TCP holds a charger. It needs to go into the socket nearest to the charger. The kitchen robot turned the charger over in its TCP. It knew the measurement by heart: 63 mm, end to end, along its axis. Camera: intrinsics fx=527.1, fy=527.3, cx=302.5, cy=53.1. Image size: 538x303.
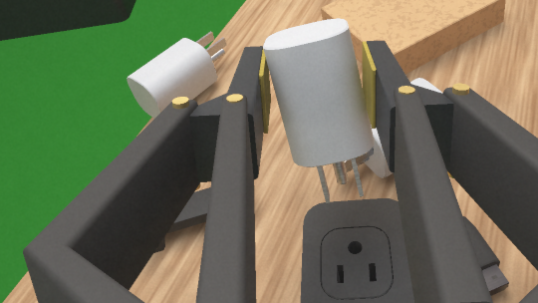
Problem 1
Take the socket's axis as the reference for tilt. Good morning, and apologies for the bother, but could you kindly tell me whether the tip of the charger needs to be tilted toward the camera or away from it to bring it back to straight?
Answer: Away
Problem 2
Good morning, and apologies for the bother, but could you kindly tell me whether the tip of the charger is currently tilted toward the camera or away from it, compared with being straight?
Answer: Toward
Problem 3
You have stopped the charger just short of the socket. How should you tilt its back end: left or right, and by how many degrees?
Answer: Right, 3°
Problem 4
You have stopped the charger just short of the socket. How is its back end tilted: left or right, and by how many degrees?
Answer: Left, 3°
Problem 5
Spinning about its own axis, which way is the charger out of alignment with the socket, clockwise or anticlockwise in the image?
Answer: It's out anticlockwise.
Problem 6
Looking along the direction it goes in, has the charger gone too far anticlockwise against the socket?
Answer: Yes
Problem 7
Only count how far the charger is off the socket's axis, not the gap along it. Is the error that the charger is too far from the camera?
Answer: Yes
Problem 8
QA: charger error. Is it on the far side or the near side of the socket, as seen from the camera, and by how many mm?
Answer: Far side, 12.4 mm
